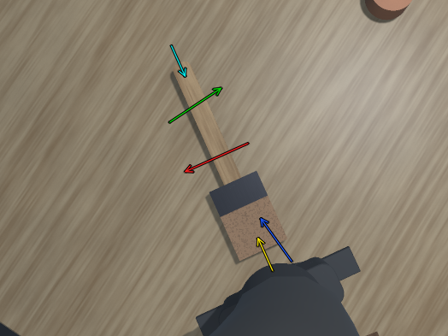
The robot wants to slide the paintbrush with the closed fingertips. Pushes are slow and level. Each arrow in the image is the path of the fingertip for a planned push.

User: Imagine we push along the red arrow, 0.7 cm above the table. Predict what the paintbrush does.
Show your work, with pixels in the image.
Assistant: The push goes from (248, 143) to (185, 171).
In the image, it goes mostly left.
The center of mass is at (231, 176).
The push's line passes above the center of mass.
Pushing left, above the center of mass, turns it counterclockwise.
Answer: It slides, and turns counterclockwise by about 35° (seen from above).
